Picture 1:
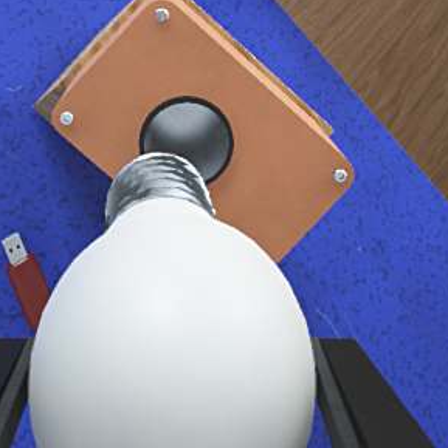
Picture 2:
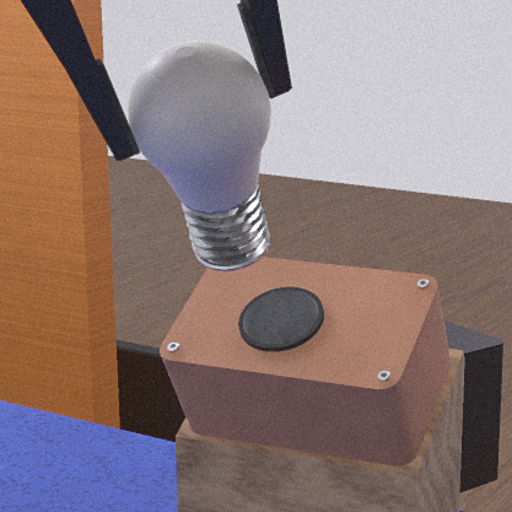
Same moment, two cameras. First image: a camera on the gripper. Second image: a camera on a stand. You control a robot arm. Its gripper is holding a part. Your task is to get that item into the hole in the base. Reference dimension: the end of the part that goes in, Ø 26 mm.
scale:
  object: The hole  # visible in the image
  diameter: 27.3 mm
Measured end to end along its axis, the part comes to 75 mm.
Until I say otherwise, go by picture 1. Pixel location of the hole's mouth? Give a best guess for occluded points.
(186,144)
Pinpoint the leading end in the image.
(157,199)
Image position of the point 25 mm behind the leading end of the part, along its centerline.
(163,255)
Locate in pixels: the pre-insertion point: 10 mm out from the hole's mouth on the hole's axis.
(187,156)
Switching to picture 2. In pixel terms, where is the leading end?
(232,247)
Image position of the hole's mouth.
(280,316)
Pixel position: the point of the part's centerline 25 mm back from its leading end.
(218,187)
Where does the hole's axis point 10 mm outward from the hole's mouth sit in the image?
(274,296)
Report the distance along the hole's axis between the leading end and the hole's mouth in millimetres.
37.2 mm
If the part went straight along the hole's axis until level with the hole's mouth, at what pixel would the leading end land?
(257,326)
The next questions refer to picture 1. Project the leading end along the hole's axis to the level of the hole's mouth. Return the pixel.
(159,144)
